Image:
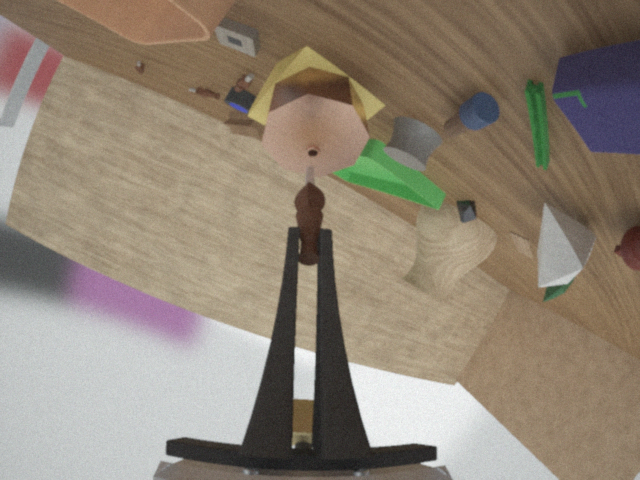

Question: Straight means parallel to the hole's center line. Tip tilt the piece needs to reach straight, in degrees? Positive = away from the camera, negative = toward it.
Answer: -9°
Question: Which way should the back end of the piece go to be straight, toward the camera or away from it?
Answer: Away from the camera, by 9°.
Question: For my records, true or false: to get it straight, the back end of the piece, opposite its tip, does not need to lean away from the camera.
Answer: False
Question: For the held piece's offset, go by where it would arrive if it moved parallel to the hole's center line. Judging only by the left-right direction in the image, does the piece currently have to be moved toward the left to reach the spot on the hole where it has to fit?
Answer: No
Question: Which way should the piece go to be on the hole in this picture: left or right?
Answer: right
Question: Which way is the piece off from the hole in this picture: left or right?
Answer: left
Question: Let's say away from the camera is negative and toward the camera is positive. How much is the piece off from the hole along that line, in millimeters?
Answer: +9 mm
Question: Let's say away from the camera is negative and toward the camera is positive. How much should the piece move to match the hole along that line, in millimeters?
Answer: -9 mm
